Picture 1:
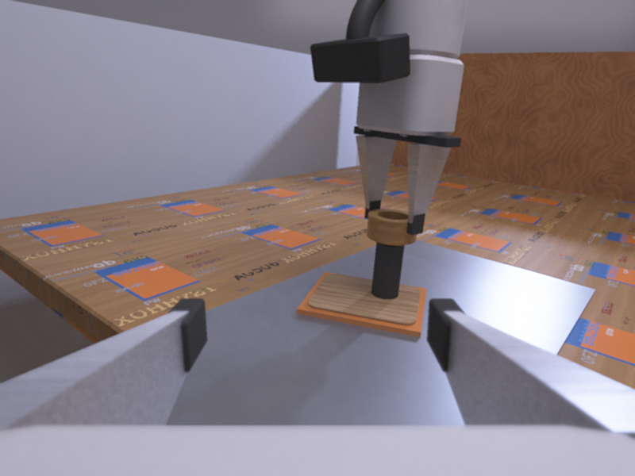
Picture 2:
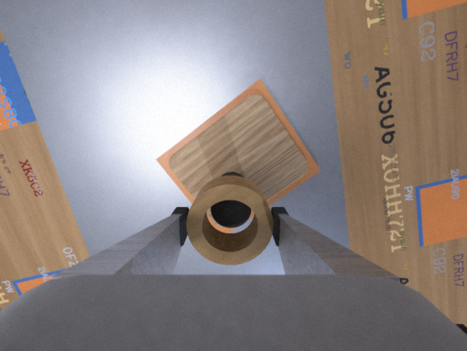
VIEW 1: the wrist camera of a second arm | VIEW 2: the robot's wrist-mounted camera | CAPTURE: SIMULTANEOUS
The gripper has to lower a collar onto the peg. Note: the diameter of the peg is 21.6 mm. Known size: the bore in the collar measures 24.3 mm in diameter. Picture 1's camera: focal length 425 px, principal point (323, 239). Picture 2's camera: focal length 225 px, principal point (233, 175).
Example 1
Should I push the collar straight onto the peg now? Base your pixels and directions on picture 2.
Yes. It's lined up and straight, so guide it straight on.

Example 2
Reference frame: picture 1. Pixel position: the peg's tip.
(390, 242)

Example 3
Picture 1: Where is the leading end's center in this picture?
(391, 237)

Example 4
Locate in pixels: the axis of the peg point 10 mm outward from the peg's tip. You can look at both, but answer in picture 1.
(392, 229)

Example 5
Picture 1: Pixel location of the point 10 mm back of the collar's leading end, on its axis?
(392, 224)

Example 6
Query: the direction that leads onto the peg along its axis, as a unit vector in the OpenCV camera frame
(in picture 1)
[-0.06, 0.95, 0.31]

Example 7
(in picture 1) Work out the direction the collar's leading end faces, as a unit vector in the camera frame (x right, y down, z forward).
[-0.06, 0.95, 0.31]

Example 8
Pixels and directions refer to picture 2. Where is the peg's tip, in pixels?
(231, 209)

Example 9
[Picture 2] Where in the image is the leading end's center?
(230, 211)

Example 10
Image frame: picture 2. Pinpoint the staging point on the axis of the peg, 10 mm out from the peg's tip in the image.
(230, 216)

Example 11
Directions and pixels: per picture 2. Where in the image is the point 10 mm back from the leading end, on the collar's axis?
(230, 219)

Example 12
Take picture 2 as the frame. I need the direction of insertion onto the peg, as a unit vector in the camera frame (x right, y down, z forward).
[0.00, -0.22, 0.97]

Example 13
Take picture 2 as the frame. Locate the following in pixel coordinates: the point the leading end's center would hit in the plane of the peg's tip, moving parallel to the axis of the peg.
(230, 208)

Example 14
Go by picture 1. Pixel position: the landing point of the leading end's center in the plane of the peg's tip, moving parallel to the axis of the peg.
(390, 242)
